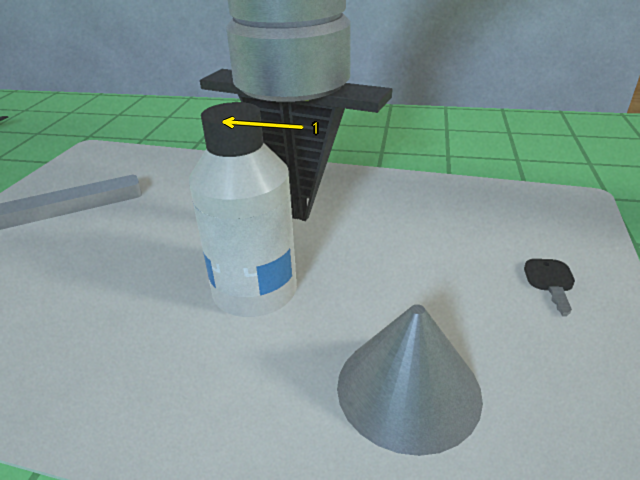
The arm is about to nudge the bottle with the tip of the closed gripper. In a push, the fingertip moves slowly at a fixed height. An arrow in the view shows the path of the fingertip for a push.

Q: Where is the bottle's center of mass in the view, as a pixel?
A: (245, 223)
